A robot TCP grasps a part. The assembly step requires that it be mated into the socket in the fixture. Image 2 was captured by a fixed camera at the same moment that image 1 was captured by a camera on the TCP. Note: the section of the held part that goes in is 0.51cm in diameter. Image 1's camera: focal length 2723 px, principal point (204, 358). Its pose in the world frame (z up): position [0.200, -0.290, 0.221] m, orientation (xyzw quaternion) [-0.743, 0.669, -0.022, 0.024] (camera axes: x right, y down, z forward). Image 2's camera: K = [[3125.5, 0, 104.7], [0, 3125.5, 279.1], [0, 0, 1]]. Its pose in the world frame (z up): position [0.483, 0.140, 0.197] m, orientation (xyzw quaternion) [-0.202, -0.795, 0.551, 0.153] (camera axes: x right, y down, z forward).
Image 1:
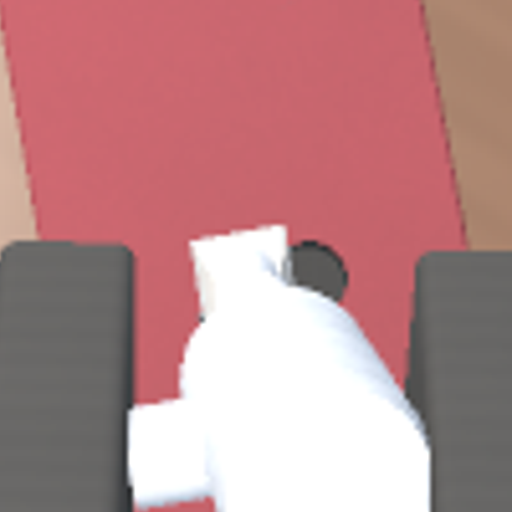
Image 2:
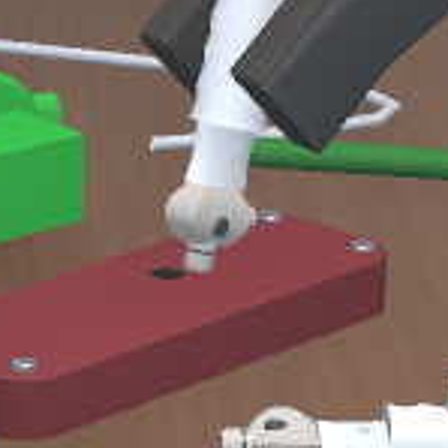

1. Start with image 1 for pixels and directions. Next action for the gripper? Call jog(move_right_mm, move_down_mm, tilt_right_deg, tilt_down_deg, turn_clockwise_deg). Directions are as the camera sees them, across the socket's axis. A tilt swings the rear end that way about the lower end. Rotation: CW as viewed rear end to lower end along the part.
jog(5.5, -2.2, -5, -17, 0)
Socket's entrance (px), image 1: (310, 278)
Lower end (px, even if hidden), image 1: (240, 303)
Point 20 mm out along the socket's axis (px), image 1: (321, 251)
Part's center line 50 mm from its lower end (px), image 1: (325, 479)
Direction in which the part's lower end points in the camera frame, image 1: [-0.09, -0.23, 0.97]
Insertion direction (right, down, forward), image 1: [0.00, 0.06, 1.00]
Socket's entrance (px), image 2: (167, 273)
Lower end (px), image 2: (196, 269)
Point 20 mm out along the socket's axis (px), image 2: (170, 164)
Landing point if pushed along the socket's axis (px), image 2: (196, 280)
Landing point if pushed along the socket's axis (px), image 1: (239, 306)
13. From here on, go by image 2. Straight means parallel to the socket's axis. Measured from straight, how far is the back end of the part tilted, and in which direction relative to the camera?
14°, away from the camera
